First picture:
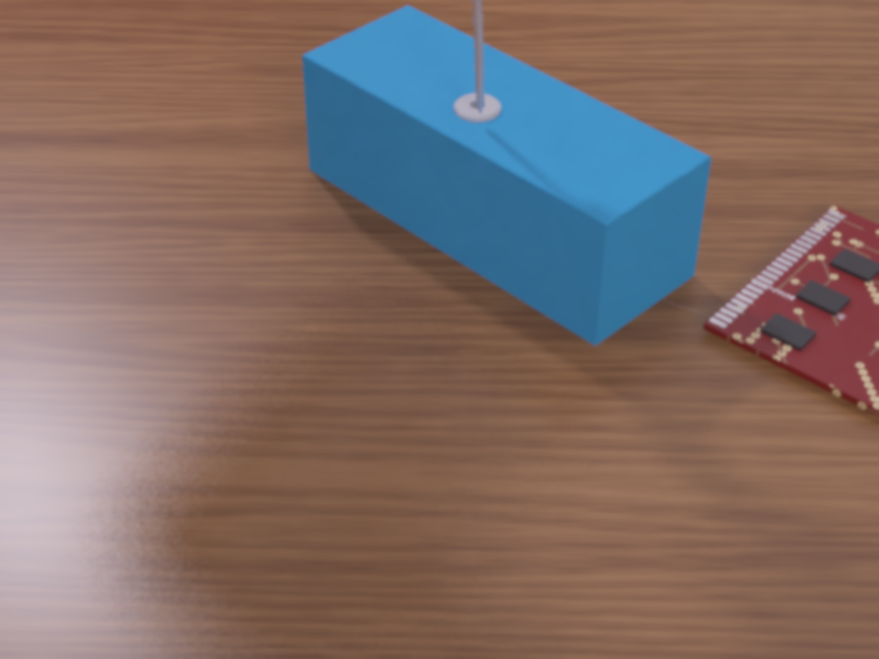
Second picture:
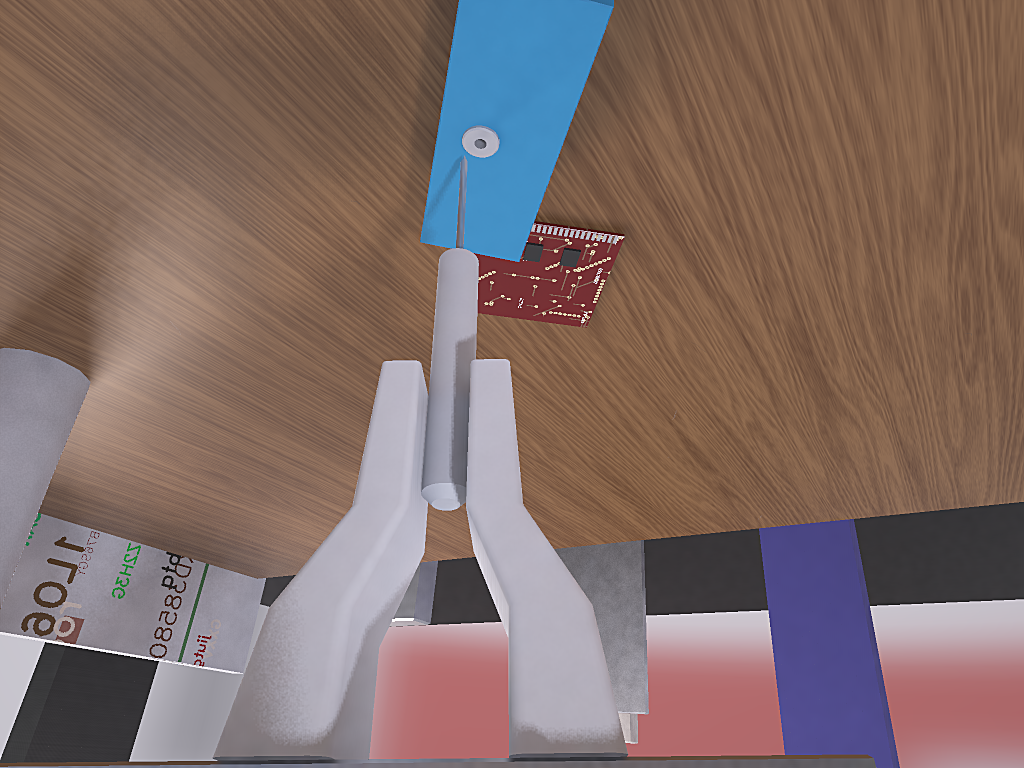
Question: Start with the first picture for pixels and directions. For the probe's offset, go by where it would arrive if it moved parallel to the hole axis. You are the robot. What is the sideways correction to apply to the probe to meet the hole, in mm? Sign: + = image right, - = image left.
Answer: -1 mm
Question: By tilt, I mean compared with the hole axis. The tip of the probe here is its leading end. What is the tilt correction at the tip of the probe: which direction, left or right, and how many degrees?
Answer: Left, 3°
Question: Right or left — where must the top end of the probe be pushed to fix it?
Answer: It must be pushed to the right.
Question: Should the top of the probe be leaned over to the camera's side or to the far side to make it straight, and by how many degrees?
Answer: To the camera's side, 7 degrees.
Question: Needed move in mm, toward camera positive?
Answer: -5 mm
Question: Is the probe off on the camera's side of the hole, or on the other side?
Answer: the camera's side
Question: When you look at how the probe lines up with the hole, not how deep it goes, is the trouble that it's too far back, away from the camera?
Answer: No
